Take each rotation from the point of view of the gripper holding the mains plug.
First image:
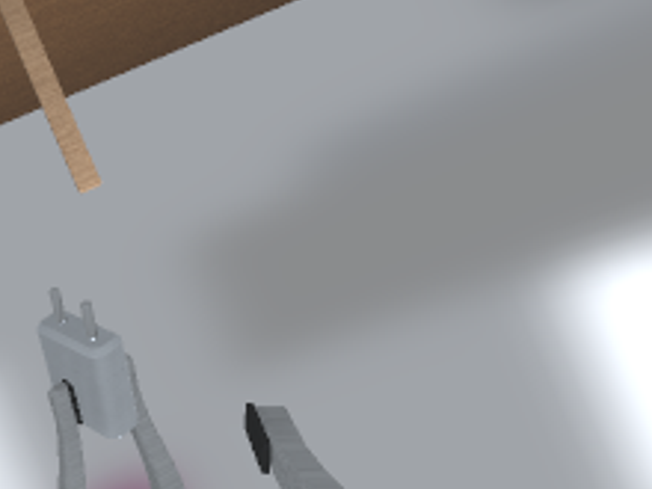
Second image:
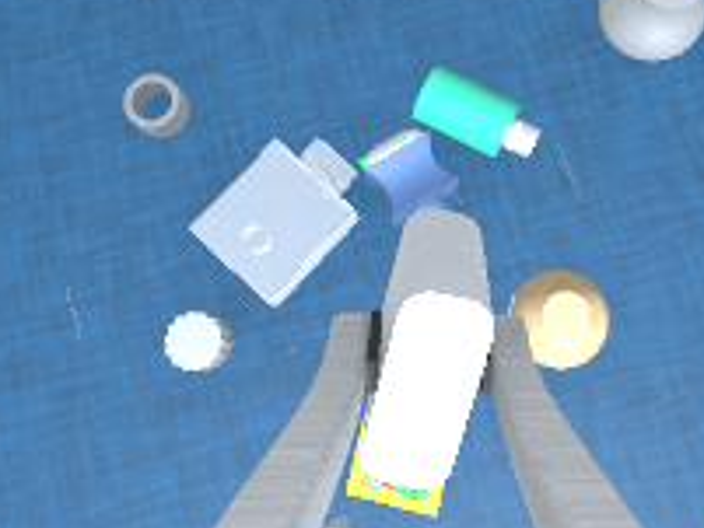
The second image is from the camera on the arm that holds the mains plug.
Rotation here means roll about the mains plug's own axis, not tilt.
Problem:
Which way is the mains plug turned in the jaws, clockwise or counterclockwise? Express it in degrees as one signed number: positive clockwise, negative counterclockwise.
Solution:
14
